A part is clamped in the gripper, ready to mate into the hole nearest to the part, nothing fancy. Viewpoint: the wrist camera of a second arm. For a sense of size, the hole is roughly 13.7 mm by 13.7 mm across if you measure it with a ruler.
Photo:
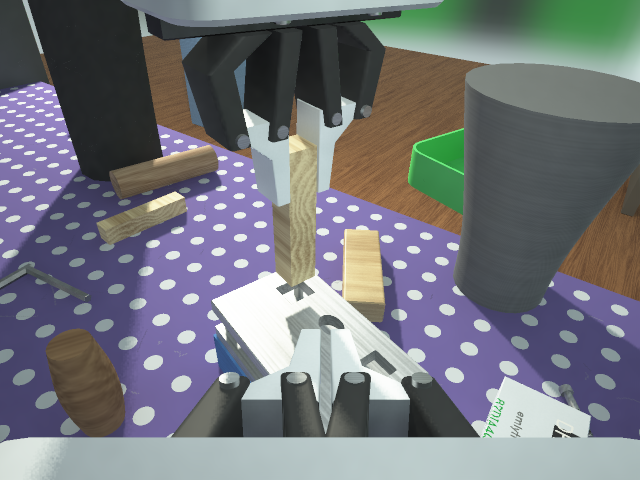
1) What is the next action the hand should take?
It's lined up and straight, so slide it straight in.
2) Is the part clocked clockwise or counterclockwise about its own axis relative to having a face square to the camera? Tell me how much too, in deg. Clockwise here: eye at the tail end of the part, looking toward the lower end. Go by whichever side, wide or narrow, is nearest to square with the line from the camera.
34 degrees counterclockwise
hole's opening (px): (295, 290)
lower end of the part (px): (295, 273)
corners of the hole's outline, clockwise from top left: (275, 288), (298, 277), (314, 292), (291, 304)
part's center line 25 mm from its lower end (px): (294, 230)
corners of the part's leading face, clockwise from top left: (275, 271), (298, 261), (315, 275), (291, 287)
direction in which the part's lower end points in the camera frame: [-0.03, 0.81, 0.59]
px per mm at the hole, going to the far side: 1.4
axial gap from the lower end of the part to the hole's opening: 10 mm
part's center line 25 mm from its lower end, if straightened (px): (294, 230)
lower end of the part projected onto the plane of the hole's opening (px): (295, 290)
